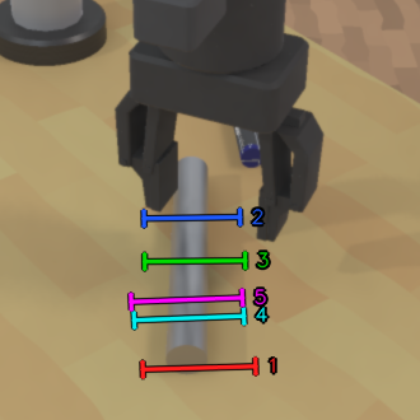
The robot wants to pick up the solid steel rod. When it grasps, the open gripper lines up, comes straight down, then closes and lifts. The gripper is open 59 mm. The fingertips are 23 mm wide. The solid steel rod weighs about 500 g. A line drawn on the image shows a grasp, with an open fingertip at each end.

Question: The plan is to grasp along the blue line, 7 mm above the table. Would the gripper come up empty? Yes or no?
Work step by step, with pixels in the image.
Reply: Open fingertips: [144, 218] and [240, 217]
Way in: clear.
The fingers overlap it by 15 mm from their tips.
Width at the pads: 22 mm
Once gripped, the pads press on it head-on.
Weight: about 500 g
Center of mass: [189, 255], 40 mm horizontally from the middle of where it's gripped
The pads can hold that.
Answer: No
